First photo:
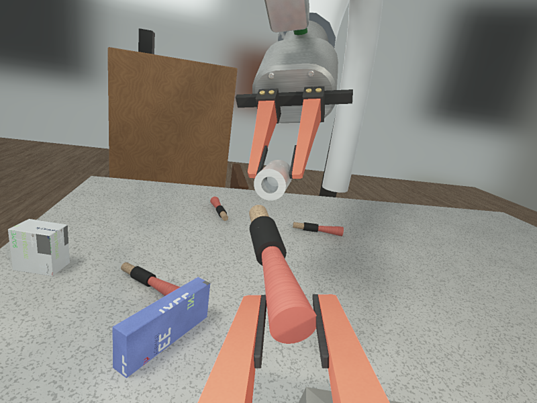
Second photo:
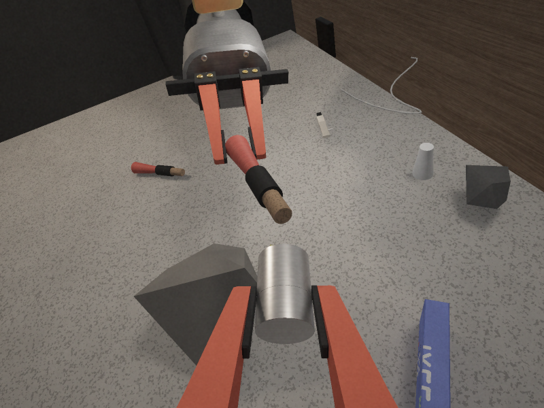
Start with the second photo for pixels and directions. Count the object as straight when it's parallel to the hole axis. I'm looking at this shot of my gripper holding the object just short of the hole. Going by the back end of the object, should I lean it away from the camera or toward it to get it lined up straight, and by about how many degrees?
Toward the camera, 8.5°
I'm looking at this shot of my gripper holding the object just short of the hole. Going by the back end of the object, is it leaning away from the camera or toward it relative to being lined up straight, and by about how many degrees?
Away from the camera, 8.5°
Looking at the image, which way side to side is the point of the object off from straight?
Right
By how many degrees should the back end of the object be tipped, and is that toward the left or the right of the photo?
21.7°, toward the right.
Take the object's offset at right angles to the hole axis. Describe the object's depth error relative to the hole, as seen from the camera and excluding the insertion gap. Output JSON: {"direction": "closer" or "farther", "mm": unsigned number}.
{"direction": "farther", "mm": 7}
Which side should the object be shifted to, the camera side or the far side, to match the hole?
The camera side, 7 mm.
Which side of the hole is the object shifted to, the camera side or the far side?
The far side, 7 mm.
